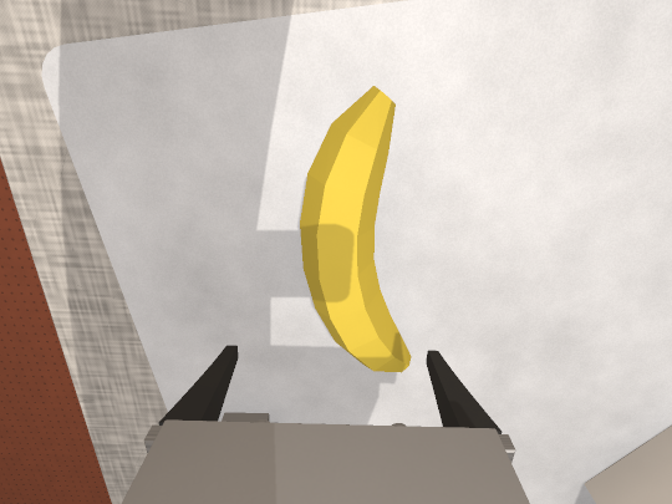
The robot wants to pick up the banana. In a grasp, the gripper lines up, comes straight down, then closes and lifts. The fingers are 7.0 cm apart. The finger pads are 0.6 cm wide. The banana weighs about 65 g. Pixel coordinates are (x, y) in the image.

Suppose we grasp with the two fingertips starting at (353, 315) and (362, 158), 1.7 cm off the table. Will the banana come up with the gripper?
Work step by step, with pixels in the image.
Way in: a finger hits the banana at (349, 326).
Answer: No
